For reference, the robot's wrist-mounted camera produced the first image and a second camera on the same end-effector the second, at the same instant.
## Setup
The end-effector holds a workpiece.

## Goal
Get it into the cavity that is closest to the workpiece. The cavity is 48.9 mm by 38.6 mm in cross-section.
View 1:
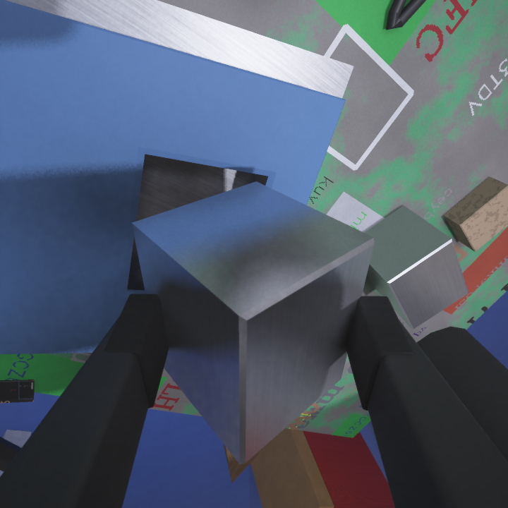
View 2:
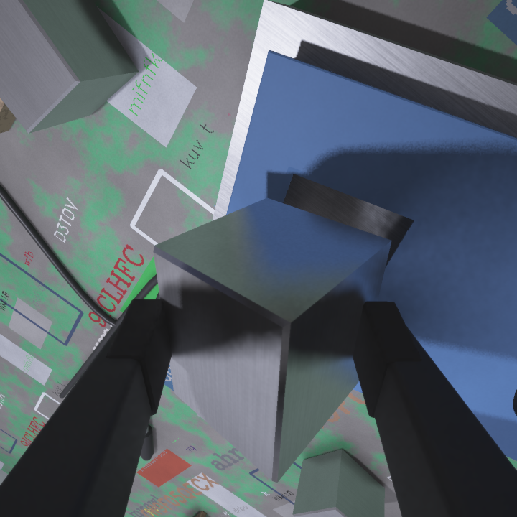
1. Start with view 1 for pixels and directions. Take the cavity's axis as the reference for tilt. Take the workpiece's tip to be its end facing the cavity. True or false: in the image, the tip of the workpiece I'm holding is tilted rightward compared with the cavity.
False

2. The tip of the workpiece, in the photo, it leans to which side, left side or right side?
left

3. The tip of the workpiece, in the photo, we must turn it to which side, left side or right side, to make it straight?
right

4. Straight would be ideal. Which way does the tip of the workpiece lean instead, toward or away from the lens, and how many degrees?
Toward the lens, 6°

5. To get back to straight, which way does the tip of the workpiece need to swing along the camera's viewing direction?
Away from the camera

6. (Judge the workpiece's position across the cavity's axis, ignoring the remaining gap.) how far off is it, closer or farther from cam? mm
farther, 1.2 mm

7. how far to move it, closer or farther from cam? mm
closer, 1.2 mm

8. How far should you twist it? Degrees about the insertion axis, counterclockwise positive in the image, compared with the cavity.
-16
